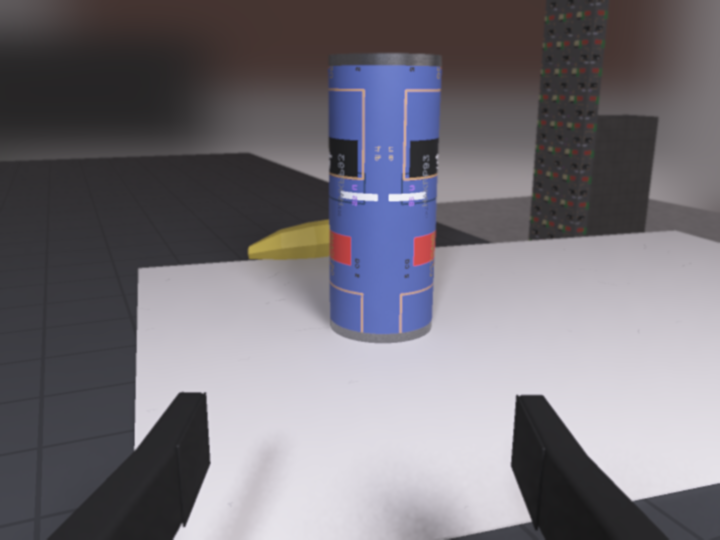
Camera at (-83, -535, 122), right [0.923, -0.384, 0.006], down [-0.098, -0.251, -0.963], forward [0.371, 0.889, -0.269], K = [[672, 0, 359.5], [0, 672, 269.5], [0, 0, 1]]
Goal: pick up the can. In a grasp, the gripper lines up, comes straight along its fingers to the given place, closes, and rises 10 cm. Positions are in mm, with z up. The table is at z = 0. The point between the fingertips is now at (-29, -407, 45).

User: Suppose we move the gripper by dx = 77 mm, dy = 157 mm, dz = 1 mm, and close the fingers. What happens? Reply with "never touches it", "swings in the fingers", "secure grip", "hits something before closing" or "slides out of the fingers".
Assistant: slides out of the fingers
